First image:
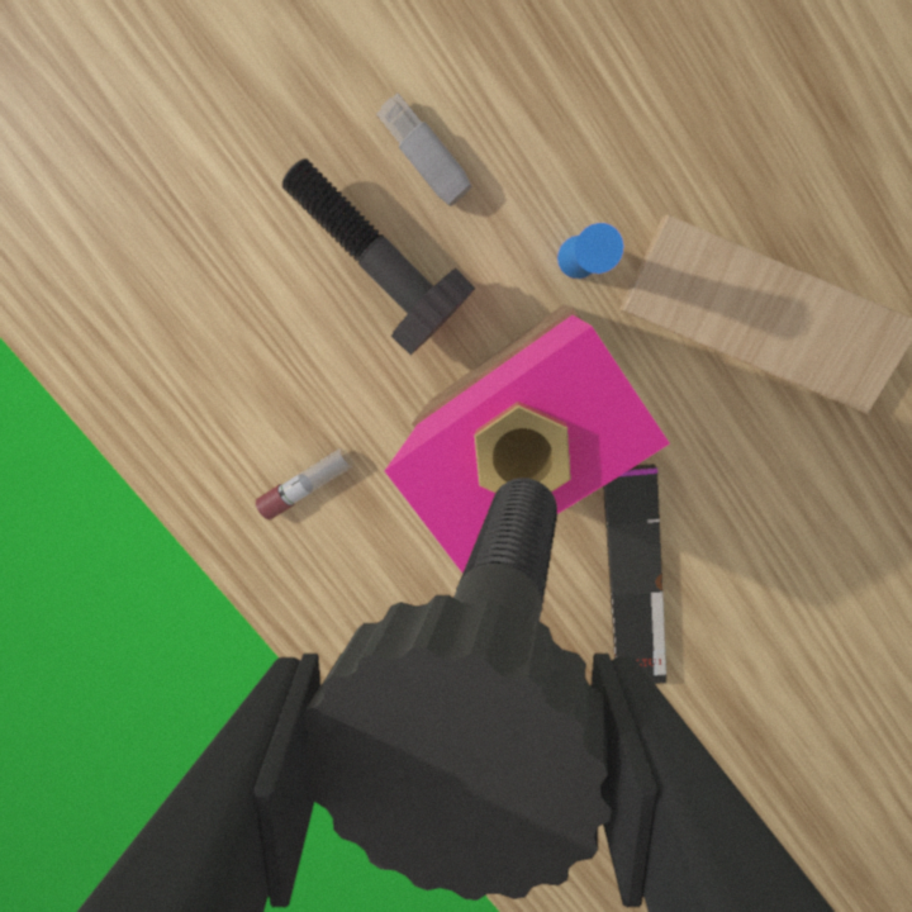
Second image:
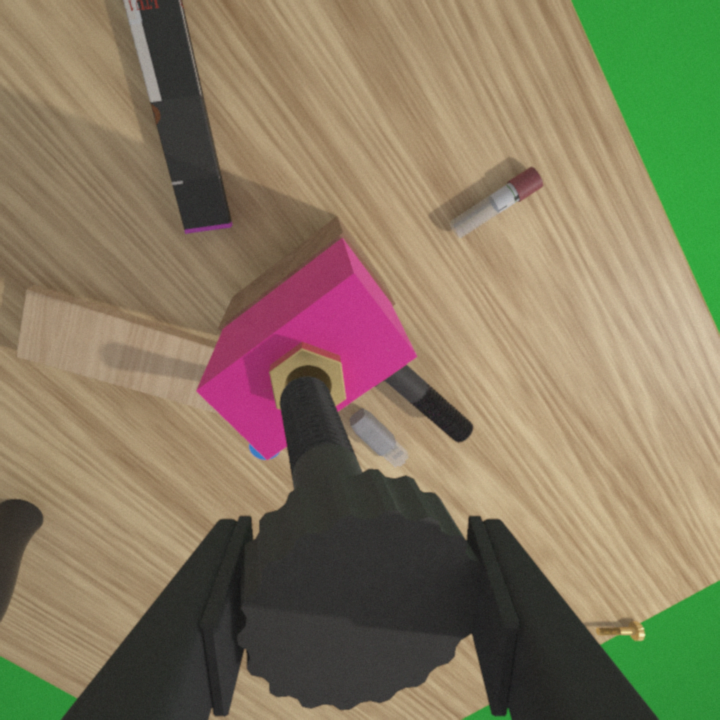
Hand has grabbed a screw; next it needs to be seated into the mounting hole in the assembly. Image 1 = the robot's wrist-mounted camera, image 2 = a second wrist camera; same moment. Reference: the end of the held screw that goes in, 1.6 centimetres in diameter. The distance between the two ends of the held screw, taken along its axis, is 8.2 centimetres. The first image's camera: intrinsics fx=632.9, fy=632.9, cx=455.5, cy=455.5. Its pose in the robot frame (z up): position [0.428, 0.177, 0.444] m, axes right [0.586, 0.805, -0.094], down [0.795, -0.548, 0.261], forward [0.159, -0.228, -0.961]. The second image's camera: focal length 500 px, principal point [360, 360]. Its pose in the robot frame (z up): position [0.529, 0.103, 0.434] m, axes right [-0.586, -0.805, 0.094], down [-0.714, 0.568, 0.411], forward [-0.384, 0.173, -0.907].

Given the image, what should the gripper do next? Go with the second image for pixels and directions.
Swing the screw's back end 7° left and 5° away from the camera, pivoting on its leading end. Shift the screw 1.0 mm right and 6.4 mm away from the camera. Then guide it straight in.
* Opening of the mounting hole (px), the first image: [522, 457]
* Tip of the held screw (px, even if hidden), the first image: [525, 507]
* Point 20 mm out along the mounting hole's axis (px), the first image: [523, 479]
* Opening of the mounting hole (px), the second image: [308, 386]
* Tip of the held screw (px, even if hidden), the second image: [305, 399]
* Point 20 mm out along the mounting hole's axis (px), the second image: [308, 415]
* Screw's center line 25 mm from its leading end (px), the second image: [316, 438]
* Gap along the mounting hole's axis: 21.1 mm
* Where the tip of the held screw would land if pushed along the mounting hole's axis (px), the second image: [305, 369]
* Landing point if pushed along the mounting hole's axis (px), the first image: [524, 480]
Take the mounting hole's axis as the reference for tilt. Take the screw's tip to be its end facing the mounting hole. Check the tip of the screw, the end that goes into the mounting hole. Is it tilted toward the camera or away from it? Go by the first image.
Toward the camera
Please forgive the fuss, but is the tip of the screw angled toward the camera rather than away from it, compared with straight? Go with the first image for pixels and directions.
Yes
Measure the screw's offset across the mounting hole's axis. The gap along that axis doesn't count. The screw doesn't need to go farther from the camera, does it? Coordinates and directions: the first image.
No, it doesn't.
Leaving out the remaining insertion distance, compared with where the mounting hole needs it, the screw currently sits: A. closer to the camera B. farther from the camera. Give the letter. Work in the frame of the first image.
B
